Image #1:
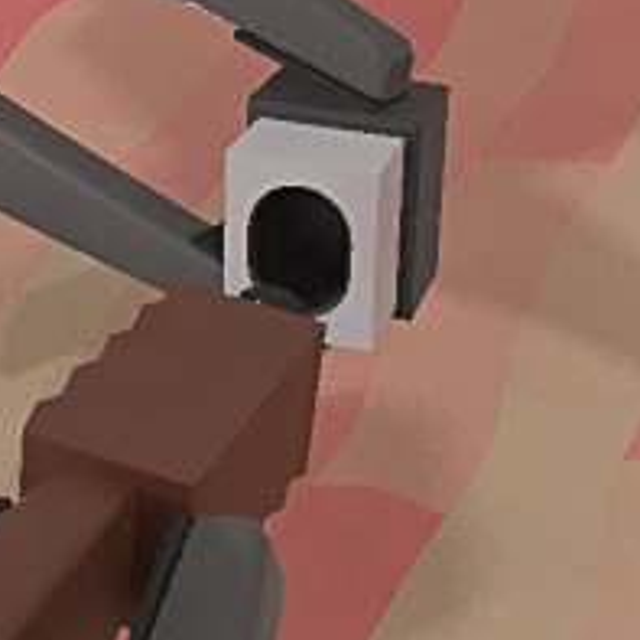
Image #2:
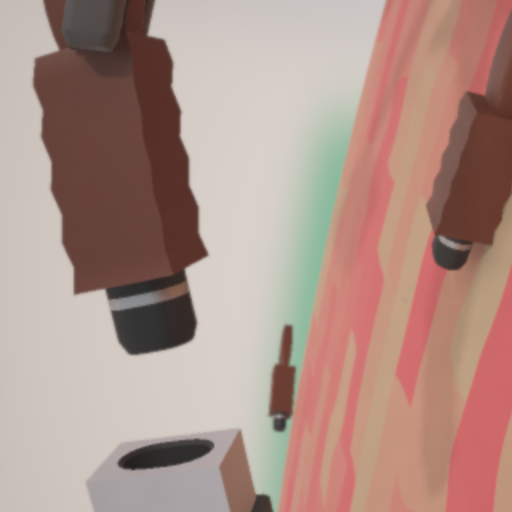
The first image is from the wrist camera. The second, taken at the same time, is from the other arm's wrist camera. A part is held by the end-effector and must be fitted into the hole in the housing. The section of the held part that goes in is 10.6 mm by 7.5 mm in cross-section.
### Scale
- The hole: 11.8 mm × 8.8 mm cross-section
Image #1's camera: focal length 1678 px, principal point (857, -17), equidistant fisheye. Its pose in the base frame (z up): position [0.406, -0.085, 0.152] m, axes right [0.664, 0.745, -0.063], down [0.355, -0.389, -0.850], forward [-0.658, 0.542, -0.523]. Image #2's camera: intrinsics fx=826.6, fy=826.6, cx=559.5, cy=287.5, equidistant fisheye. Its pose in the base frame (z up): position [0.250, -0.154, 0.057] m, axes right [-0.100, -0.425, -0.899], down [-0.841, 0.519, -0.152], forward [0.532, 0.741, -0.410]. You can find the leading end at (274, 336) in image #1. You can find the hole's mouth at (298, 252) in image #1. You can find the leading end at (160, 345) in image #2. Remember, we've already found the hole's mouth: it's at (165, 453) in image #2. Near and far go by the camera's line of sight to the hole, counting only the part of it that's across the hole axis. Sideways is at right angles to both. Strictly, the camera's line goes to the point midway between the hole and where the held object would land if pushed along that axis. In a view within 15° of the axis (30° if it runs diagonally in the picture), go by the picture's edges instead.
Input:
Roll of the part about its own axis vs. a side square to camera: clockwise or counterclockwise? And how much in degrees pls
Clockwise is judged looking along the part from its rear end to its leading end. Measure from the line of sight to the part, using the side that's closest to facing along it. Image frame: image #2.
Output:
Clockwise, 24.9°
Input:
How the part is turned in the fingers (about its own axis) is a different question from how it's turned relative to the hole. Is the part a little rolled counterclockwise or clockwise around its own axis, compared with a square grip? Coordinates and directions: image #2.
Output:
Clockwise
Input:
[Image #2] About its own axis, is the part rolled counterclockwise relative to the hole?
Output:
No
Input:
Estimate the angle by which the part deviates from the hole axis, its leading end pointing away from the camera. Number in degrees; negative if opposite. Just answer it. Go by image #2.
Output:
0.7
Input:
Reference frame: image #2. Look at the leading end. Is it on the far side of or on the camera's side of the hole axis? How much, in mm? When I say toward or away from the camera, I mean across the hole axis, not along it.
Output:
Far side, 1.0 mm
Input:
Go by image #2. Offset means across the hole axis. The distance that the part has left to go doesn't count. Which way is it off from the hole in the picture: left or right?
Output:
Right
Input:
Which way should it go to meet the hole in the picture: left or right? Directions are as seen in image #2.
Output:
Left
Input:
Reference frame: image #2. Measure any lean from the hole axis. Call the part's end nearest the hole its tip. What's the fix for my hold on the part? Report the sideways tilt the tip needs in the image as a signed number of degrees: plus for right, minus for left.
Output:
-3.4°
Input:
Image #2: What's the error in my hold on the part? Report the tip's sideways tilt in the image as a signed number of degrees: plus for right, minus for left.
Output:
3.4°
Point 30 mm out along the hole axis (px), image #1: (189, 402)
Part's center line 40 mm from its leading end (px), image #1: (79, 565)
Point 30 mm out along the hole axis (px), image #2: (118, 211)
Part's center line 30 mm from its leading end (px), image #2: (109, 101)
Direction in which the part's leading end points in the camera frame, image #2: [0.15, 0.96, 0.22]
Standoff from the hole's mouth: 13.2 mm
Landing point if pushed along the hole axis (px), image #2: (183, 447)
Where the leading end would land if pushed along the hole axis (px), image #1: (316, 275)
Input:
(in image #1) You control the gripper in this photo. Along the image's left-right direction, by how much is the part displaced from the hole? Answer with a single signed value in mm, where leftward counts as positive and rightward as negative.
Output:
-1.4 mm
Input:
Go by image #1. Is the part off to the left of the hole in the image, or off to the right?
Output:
It's off to the right.
